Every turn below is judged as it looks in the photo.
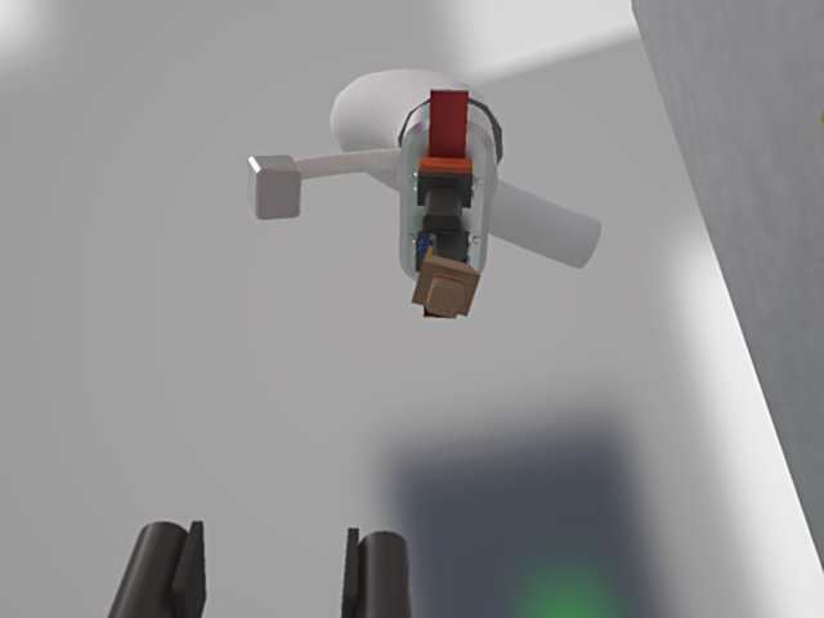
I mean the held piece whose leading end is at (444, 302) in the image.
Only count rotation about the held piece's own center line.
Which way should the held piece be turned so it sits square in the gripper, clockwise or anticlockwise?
Anticlockwise
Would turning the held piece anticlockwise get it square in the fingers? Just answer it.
Yes
